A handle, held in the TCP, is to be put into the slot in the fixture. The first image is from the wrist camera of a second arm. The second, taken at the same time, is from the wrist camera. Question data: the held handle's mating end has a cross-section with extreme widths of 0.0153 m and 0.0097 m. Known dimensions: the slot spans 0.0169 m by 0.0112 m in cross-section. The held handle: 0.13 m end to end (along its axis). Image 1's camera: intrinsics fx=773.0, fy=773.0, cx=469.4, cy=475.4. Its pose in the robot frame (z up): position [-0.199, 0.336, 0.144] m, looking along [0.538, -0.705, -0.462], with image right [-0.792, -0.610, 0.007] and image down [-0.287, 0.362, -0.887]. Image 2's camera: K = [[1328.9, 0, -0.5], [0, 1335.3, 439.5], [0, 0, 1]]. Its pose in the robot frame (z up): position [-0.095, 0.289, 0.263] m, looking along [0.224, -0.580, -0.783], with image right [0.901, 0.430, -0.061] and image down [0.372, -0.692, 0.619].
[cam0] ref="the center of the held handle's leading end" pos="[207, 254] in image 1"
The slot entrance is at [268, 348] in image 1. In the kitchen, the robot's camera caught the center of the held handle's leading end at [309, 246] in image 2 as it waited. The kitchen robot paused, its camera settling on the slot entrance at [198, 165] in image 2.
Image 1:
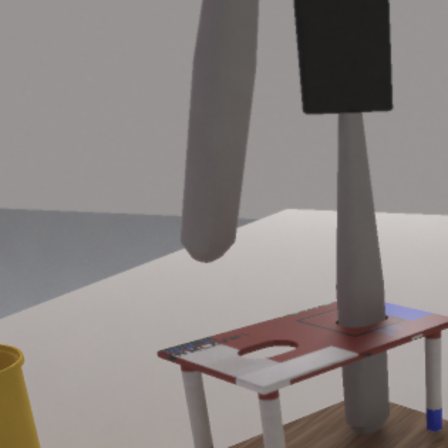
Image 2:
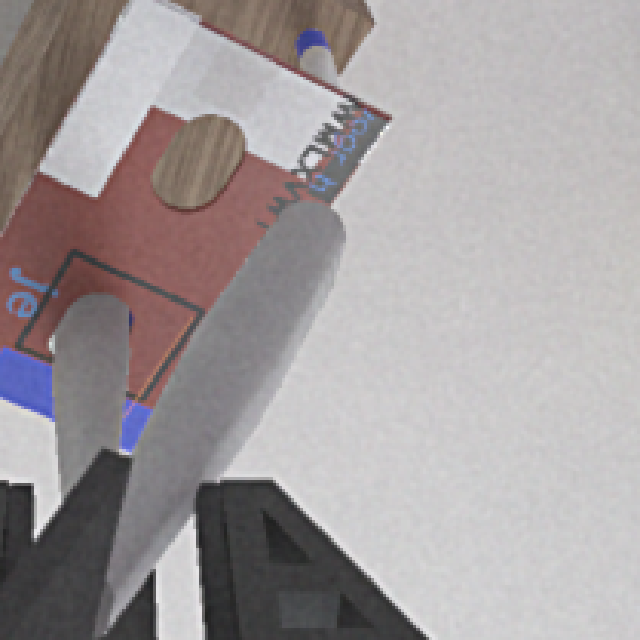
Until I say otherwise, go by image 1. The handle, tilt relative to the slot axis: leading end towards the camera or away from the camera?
Away
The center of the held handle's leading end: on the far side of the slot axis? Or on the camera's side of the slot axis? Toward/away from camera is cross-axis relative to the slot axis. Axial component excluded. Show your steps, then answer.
Image 1: leading end at [207, 254], slot at [268, 348]
Image 2: leading end at [309, 246], slot at [198, 165]
Let g be the gap along the axis, d the offset away from image 1's camera, and s the offset to the right in image 1
s ≈ -12.0 mm
In image 1 it looks 24.3 mm out along the axis: 0.95 g + 0.3 d + 0.01 s = 24.3
In image 2 it looks 12.9 mm out along the axis: 0.45 g + 0.85 d + 0.26 s = 12.9
Solving: g = 23.7 mm, d = 6.3 mm
So: Far side
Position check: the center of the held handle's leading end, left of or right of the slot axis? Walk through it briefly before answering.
Leading end at [207, 254], slot at [268, 348]
Gap along the axis ≈ 23.6 mm
Pushed straight in, it lands at [220, 345]
Its miss has a component of 47.3 px left
Scale that way ≈ 3.95 px/mm
Offset = 47.3 / 3.95 = 12.0 mm
So: Left
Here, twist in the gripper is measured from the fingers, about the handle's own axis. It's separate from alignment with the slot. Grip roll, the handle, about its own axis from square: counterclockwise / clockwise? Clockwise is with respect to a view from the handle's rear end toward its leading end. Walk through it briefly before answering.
Across its leading end, its midline runs from [197, 249] to [217, 259]
Square in the fingers, that would run from [195, 250] to [218, 258]
So it's rolled about 12° clockwise
So: Clockwise
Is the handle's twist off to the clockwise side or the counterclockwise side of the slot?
counterclockwise
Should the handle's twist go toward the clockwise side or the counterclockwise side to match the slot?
clockwise
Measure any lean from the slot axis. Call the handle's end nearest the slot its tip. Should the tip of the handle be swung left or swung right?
It should be swung right.
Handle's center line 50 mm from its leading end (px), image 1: [227, 39]
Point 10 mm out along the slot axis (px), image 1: [264, 311]
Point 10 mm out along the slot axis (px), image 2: [202, 197]
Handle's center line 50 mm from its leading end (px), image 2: [213, 400]
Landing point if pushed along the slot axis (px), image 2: [290, 166]
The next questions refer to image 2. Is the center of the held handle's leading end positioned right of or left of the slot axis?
Right
